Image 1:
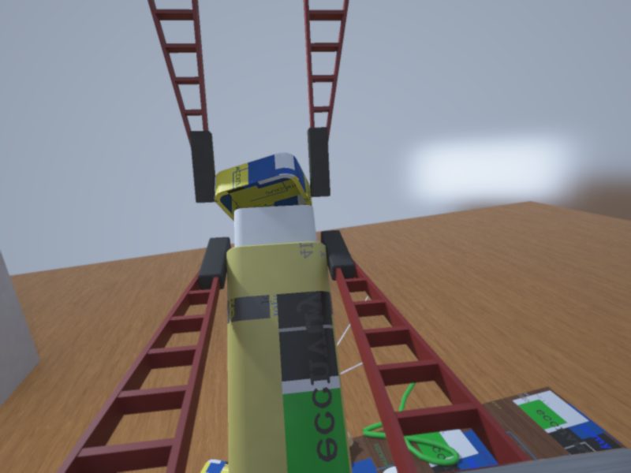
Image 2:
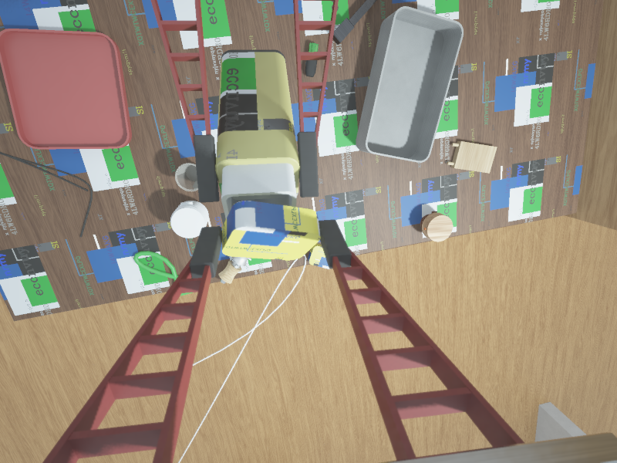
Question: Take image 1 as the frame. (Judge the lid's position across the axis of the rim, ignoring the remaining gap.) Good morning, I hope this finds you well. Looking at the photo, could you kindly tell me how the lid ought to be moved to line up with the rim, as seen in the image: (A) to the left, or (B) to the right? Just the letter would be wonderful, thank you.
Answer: B

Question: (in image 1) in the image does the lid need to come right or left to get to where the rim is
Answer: right

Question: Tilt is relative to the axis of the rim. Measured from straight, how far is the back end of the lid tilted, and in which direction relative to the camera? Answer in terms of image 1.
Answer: 8°, away from the camera

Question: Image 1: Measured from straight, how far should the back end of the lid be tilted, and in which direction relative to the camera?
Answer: 8°, toward the camera

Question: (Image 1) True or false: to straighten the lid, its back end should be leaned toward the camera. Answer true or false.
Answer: true

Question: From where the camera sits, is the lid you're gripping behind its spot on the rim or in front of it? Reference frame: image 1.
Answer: In front

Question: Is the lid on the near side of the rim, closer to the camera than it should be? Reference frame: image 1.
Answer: Yes
